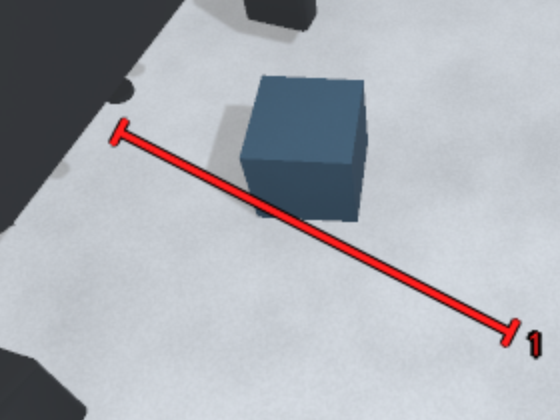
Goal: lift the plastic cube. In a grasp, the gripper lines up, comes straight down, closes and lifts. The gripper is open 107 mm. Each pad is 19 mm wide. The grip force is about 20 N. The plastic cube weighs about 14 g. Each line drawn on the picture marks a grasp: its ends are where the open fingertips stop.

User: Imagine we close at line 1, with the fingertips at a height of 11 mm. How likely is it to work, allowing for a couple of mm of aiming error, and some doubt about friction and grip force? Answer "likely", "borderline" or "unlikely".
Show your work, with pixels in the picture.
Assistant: Open fingertips: [119, 132] and [510, 332]
Way in: clear.
The fingers overlap it by 14 mm from their tips.
They meet a corner or a slope.
That's too steep for friction to hold.
Answer: unlikely
